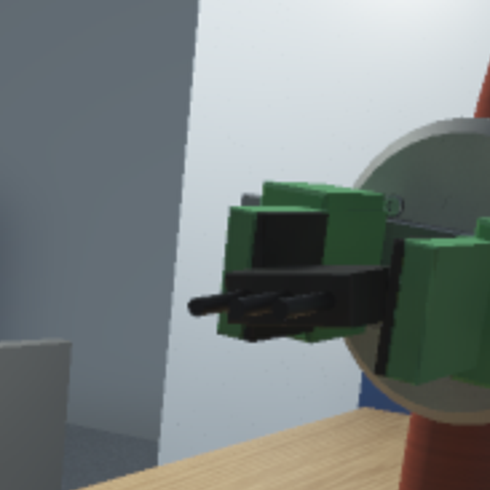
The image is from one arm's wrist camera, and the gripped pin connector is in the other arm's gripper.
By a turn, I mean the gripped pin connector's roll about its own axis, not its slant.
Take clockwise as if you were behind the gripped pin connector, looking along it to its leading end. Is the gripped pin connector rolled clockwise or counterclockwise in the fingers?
clockwise

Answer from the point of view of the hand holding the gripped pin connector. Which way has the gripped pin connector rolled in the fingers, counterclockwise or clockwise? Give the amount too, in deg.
clockwise, 10°

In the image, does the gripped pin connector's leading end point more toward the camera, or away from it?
toward

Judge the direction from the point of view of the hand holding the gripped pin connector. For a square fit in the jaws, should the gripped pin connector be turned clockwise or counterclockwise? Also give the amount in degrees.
counterclockwise, 10°
